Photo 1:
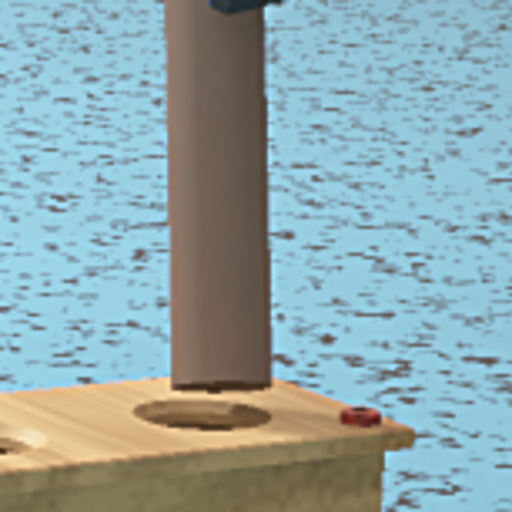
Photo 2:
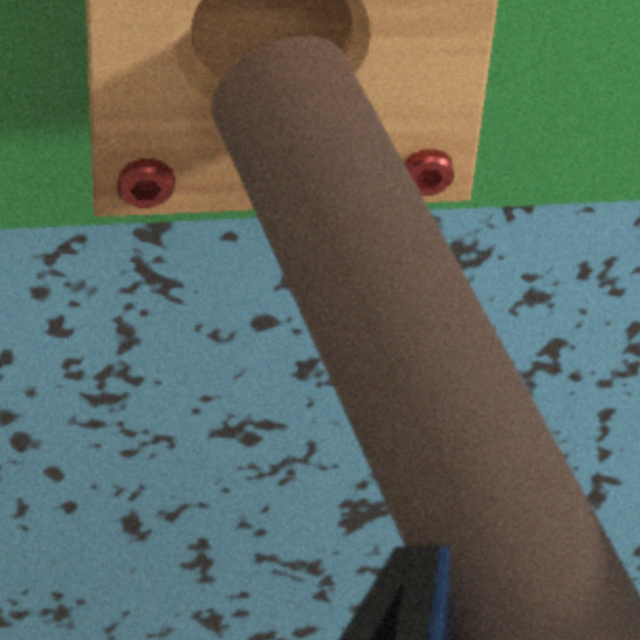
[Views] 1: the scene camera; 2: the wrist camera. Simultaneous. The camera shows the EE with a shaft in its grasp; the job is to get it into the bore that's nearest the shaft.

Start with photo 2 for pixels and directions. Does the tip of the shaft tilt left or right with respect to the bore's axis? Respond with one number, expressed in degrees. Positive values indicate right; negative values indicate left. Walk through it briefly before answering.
Tip at (280, 88)
50 mm back along its center line: (493, 516)
If it were straight, that would be at (306, 515)
The difference has a component of 192.6 px right
At about 13.05 px/mm, that's 192.6 / 13.05 = 14.8 mm
Its tail end leans asin(14.8 / 50) = 17° that way, so its tip points left
So: -17
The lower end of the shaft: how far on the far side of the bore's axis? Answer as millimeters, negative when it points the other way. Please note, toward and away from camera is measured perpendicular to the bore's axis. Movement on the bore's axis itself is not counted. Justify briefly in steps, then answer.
Photo 2: tip at (280, 88), bore at (273, 39)
Photo 1: tip at (222, 387), bore at (202, 414)
Let g be the gap along the axis, d the offset away from photo 2's camera, and s the offset to the right in photo 2
s ≈ 0.5 mm
In photo 2 it looks 5.1 mm out along the axis: 0.61 g + 0.79 d = 5.1
In photo 1 it looks 4.0 mm out along the axis: 0.98 g + 0.14 d + 0.17 s = 4.0
Solving: g = 3.5 mm, d = 3.8 mm
So: 3.8
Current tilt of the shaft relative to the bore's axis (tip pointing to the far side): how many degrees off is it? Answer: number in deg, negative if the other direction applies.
-9
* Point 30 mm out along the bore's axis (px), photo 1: (211, 203)
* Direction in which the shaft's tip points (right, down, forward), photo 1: [0.02, 0.99, -0.17]
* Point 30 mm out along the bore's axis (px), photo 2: (285, 251)
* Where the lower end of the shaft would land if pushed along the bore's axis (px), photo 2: (279, 67)
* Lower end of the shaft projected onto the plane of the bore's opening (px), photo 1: (221, 411)
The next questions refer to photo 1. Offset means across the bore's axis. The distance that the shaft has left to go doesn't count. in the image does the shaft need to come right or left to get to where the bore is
left
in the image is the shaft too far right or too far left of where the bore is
too far right
